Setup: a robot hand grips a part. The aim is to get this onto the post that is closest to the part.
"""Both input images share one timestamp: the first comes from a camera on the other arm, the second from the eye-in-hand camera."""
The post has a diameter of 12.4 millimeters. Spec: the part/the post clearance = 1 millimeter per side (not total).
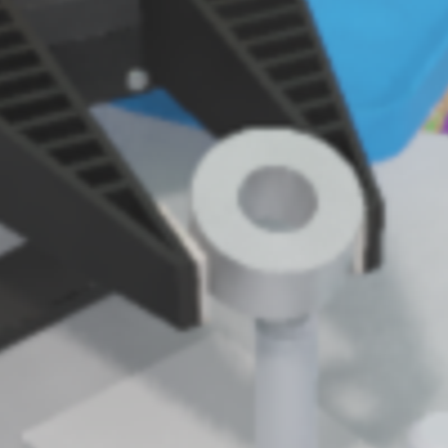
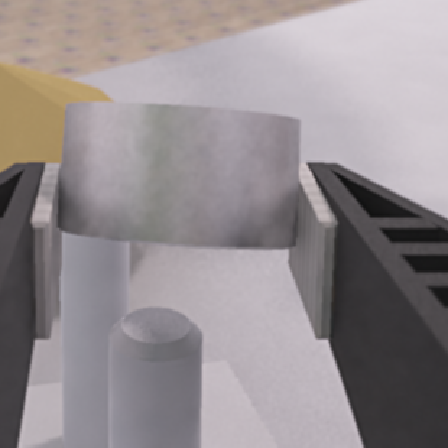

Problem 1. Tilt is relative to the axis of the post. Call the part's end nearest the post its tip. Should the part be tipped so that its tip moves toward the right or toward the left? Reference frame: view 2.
Its tip should move toward the right.

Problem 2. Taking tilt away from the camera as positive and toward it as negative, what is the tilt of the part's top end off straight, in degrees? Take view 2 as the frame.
+20°

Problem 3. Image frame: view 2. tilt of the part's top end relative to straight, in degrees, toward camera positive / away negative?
-20°

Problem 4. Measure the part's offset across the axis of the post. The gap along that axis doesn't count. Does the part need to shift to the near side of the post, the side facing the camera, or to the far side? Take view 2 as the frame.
far

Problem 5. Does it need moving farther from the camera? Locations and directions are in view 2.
Yes.

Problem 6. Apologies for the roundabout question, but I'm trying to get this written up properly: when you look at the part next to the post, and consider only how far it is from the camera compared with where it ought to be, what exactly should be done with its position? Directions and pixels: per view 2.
Move it farther from the camera

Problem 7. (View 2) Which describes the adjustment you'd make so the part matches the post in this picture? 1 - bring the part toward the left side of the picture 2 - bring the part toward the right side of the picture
1
